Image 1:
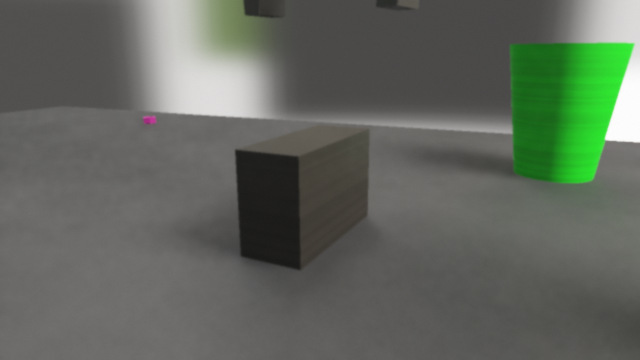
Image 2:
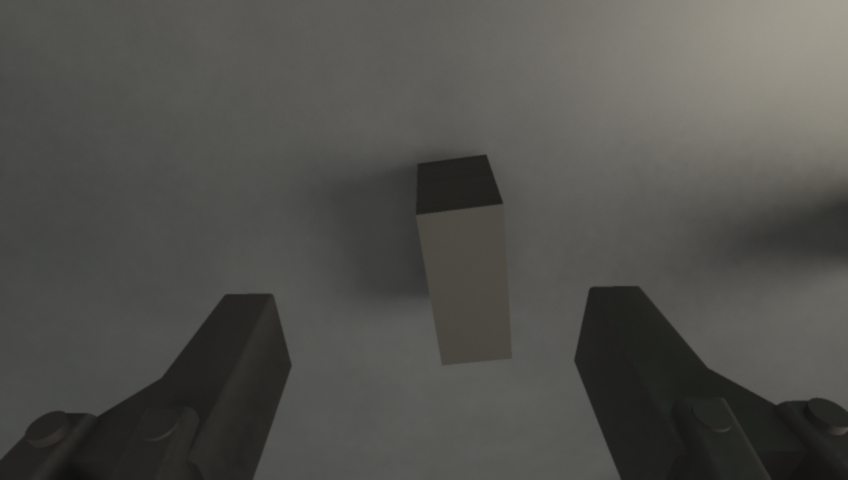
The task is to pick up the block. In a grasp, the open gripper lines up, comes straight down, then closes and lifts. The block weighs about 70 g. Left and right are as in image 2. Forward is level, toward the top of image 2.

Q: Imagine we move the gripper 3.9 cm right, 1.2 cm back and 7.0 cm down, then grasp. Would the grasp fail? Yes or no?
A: Yes

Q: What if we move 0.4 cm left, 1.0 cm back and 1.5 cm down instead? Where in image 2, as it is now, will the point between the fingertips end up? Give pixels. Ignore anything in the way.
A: [416, 316]

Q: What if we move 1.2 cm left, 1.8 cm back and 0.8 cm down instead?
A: [381, 361]

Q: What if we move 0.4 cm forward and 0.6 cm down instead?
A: [431, 296]
